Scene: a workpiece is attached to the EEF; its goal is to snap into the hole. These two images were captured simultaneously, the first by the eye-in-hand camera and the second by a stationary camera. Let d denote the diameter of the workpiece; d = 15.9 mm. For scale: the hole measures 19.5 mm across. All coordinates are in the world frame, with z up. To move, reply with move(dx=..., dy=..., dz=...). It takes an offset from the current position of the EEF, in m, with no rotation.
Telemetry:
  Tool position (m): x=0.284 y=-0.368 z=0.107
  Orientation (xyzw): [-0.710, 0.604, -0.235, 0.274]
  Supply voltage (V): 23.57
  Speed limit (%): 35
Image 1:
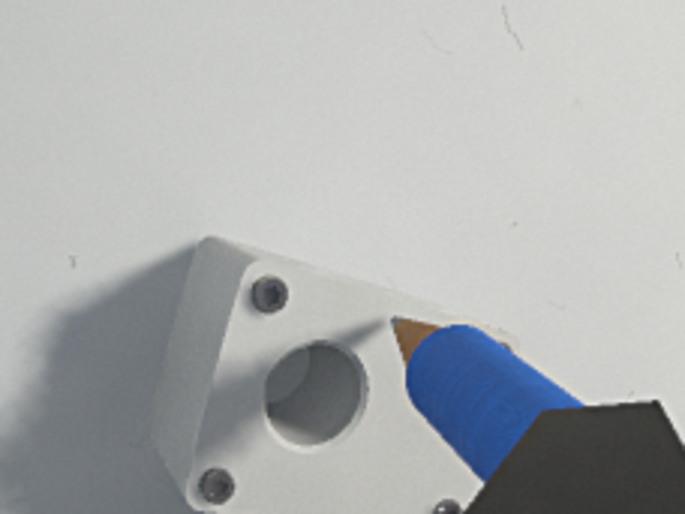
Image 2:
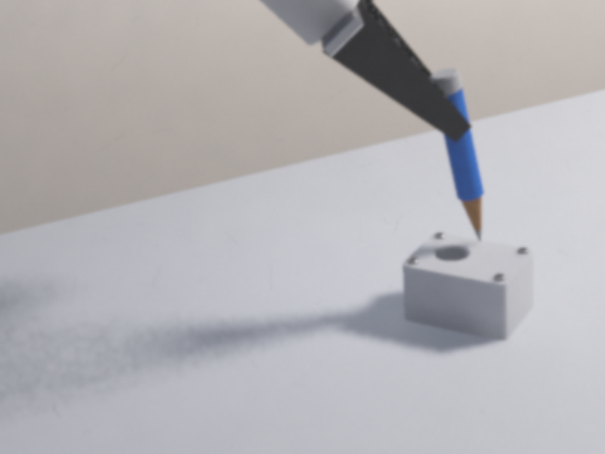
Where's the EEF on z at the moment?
0.107 m
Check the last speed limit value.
35%
